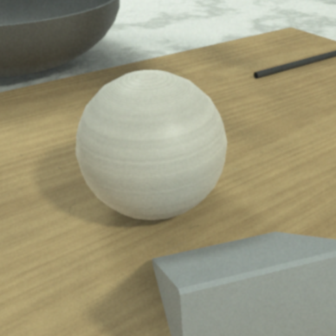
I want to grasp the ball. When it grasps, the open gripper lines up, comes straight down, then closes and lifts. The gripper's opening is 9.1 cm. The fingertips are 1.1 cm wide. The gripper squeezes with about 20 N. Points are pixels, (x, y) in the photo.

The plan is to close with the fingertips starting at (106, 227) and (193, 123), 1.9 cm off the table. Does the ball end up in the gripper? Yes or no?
Yes
